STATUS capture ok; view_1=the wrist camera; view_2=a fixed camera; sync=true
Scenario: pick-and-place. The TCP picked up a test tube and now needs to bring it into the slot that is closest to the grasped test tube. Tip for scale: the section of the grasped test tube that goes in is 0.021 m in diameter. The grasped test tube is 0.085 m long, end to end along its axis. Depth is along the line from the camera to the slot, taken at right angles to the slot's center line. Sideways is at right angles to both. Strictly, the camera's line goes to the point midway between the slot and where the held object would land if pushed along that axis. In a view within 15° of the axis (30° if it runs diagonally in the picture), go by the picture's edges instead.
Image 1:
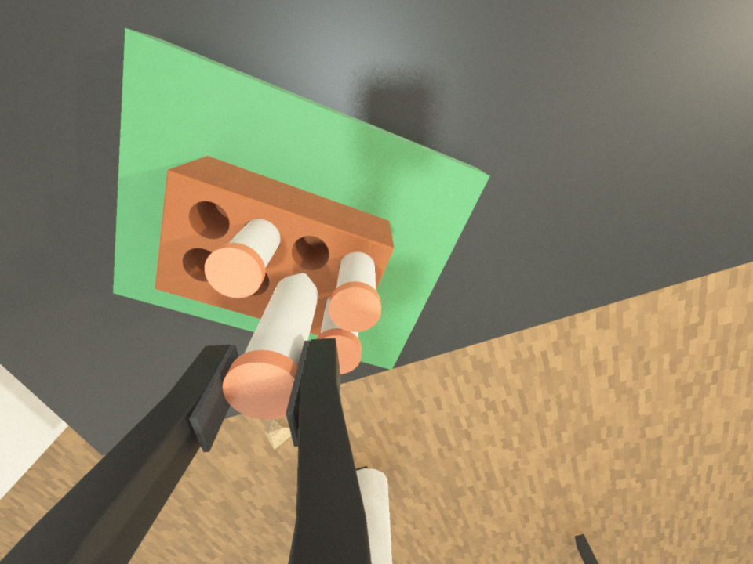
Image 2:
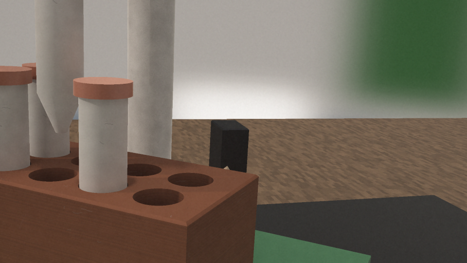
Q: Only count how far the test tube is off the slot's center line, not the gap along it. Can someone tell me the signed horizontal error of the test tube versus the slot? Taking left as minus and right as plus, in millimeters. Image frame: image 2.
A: +4 mm
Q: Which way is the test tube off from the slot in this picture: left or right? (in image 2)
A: right
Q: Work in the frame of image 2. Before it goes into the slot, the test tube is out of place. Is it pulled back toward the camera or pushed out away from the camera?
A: Pushed out
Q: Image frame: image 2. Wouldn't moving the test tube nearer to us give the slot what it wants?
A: Yes
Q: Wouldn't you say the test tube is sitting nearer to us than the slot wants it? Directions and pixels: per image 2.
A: No
